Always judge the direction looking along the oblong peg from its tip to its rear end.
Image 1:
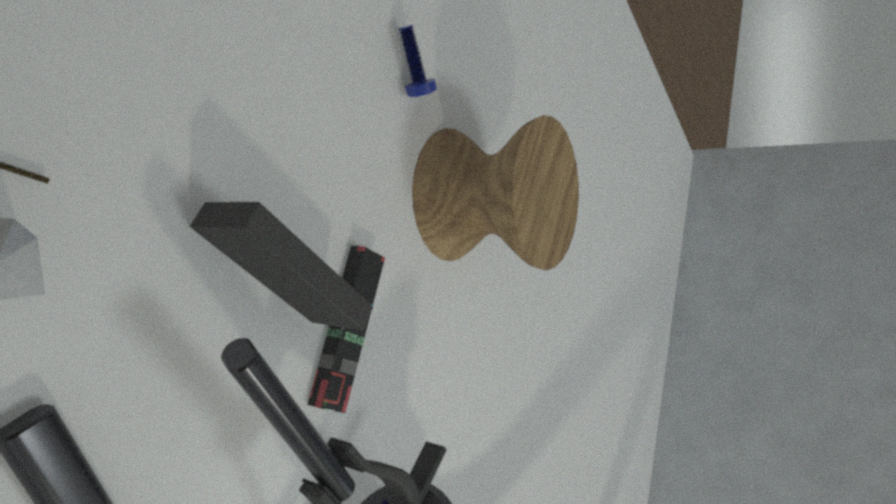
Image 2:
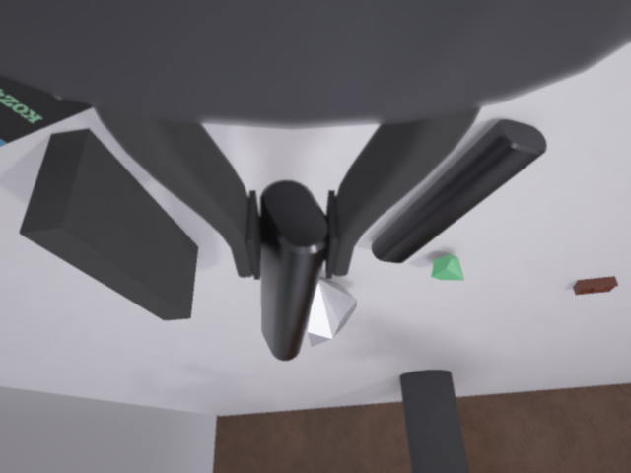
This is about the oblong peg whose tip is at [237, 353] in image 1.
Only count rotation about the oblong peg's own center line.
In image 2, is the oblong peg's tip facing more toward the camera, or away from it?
Away
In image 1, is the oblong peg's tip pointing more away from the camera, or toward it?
Toward
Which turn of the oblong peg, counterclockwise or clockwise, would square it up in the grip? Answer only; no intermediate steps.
Counterclockwise
